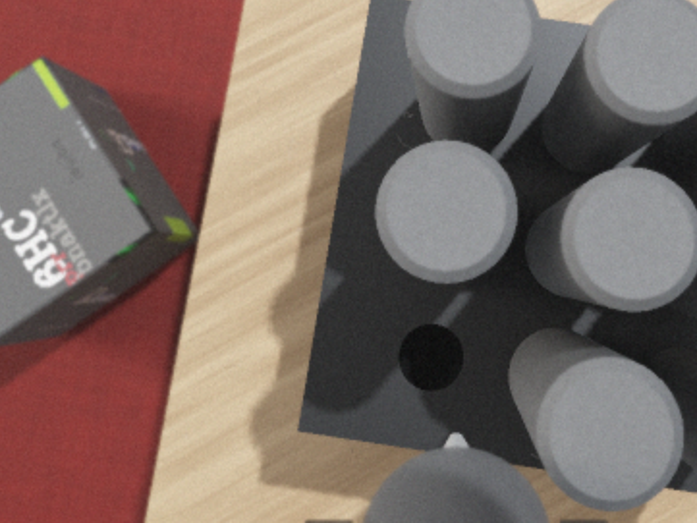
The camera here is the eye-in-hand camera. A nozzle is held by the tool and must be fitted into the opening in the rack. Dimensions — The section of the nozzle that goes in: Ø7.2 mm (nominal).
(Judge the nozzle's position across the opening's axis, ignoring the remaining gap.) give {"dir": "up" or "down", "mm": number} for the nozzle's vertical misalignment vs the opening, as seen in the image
{"dir": "down", "mm": 5}

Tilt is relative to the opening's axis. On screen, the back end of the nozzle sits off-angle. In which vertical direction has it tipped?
Down

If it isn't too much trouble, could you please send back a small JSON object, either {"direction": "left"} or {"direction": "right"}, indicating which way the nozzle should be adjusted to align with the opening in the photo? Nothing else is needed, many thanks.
{"direction": "left"}

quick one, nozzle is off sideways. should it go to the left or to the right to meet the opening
to the left

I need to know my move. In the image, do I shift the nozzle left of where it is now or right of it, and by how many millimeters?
Left of it, 3 mm
